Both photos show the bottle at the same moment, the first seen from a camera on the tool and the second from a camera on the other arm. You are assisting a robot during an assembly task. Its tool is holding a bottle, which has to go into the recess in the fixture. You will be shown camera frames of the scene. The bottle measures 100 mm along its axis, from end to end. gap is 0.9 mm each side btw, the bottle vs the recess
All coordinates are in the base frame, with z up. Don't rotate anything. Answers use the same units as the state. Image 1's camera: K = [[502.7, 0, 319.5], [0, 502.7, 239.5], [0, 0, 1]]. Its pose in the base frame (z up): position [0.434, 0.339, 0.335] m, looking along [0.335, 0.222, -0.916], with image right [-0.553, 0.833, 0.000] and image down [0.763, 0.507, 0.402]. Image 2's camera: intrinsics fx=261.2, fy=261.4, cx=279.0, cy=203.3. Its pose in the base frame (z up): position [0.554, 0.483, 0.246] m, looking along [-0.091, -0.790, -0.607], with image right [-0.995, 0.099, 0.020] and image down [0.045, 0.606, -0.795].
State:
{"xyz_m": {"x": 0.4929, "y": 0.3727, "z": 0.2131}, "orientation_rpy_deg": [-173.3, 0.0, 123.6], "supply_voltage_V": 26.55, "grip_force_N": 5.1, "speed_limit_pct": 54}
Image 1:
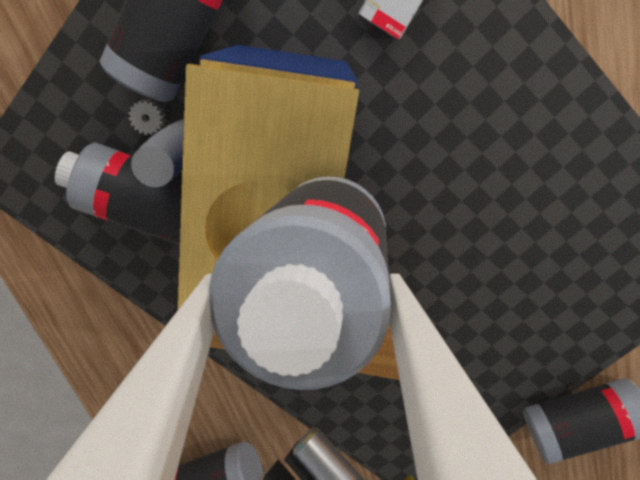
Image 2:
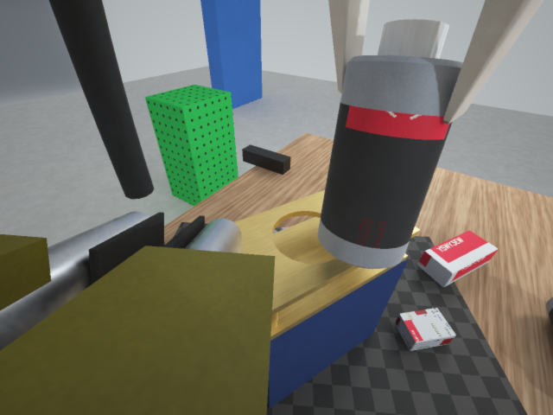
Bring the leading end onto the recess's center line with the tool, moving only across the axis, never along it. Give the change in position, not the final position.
{"x": 0.0223, "y": -0.0226, "z": 0.0000}
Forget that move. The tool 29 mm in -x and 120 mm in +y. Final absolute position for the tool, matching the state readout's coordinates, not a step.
{"x": 0.4639, "y": 0.4927, "z": 0.2131}
